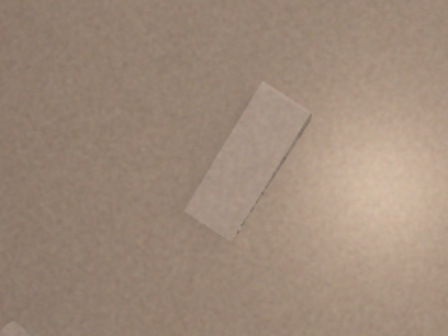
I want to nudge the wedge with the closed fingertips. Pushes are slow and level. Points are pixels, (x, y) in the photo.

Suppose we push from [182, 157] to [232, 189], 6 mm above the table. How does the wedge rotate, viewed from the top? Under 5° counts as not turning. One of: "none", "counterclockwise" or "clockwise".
counterclockwise
